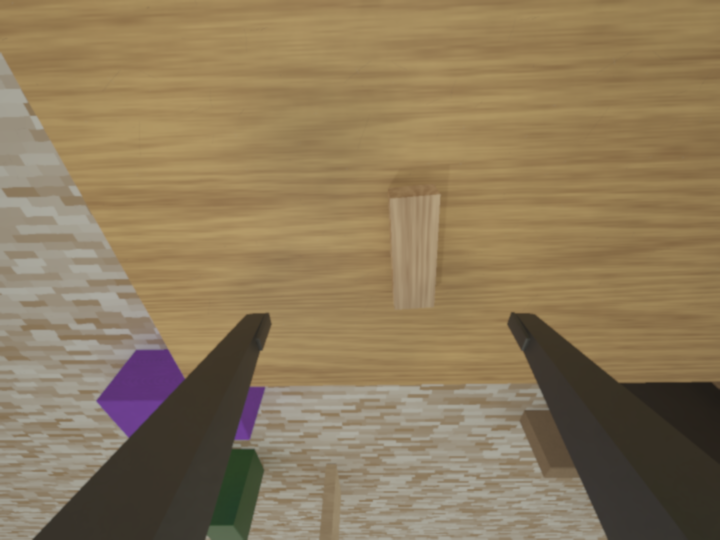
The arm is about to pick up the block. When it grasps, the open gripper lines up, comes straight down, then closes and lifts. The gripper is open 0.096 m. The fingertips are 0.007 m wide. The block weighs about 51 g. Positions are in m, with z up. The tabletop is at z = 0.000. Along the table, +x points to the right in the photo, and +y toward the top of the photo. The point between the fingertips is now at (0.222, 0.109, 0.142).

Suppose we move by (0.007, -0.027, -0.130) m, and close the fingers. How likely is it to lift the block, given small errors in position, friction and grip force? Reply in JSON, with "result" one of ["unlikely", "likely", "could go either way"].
{"result": "likely"}

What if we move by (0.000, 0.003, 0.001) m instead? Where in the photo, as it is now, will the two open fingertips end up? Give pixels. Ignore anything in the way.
(269, 315) and (511, 314)

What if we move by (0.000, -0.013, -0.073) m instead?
(303, 252) and (457, 252)

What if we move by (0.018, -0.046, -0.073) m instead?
(334, 293) and (474, 293)

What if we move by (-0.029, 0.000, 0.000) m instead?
(200, 317) and (436, 317)
